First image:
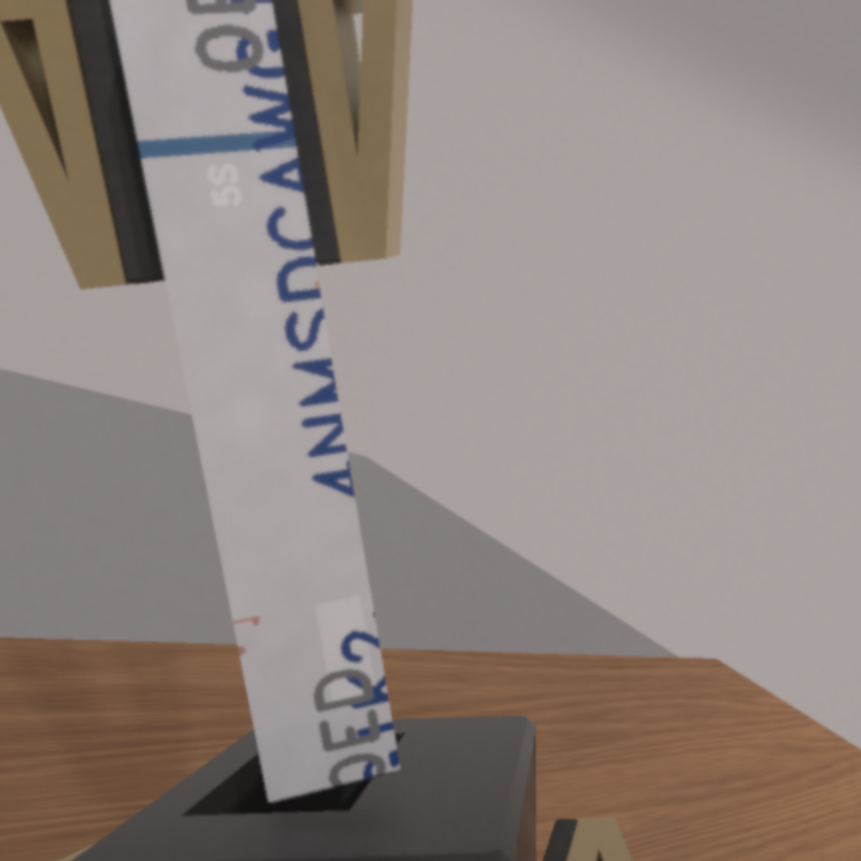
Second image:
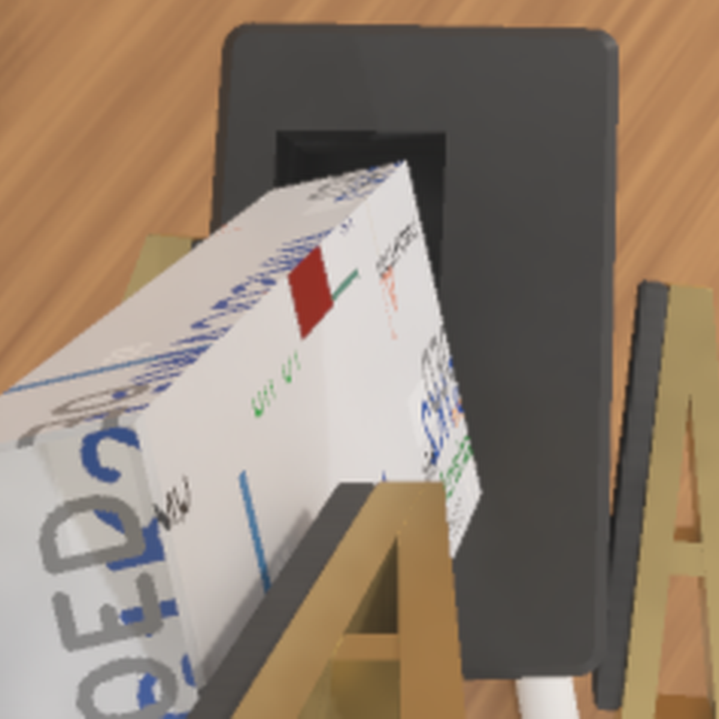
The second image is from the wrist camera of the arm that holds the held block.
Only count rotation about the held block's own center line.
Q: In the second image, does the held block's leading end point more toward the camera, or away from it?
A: away
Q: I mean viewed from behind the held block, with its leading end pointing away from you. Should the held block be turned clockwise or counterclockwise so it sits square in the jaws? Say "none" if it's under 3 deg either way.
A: clockwise
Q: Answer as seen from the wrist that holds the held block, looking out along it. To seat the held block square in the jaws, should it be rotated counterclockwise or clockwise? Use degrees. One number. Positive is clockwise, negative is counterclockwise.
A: 13
